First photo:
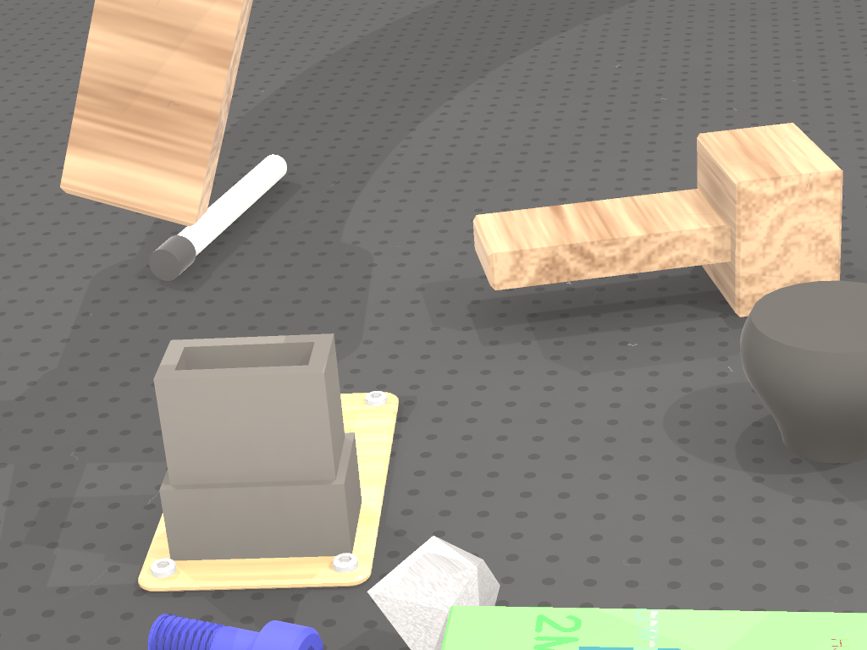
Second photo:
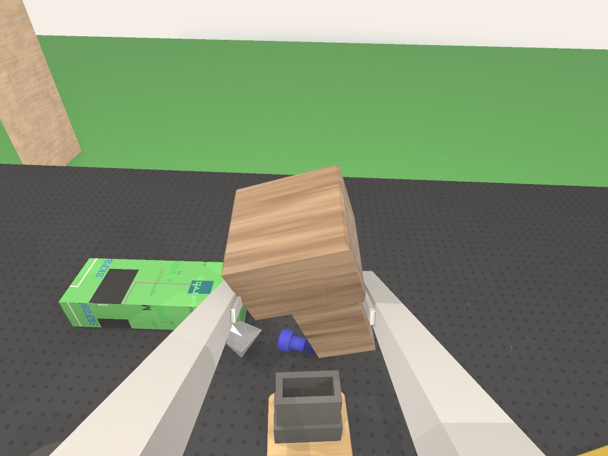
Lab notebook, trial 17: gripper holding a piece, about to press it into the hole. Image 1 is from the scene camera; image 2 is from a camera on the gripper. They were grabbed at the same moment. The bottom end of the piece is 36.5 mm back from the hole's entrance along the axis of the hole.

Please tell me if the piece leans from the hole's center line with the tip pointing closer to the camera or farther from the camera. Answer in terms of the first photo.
Closer
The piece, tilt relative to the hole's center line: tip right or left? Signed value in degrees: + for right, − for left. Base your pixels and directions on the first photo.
-19
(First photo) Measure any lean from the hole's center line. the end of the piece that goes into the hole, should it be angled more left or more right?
right
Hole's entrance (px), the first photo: x=245, y=355
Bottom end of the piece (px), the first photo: x=133, y=204
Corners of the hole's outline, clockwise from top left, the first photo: x=184, y=347, x=314, y=341, x=308, y=365, x=174, y=370
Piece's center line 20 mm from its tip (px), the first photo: x=152, y=112
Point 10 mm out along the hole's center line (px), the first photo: x=239, y=313
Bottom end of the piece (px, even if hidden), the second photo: x=346, y=344
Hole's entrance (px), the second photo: x=308, y=386
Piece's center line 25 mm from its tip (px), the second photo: x=334, y=320
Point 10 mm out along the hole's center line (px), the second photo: x=308, y=377
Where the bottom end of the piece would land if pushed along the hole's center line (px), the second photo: x=341, y=382
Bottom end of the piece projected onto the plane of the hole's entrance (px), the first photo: x=158, y=362
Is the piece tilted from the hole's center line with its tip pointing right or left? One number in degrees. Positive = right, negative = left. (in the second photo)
16
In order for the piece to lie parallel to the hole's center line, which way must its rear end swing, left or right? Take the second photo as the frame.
Right
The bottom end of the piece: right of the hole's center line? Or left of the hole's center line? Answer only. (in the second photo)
Right
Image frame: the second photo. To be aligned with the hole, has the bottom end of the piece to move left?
Yes
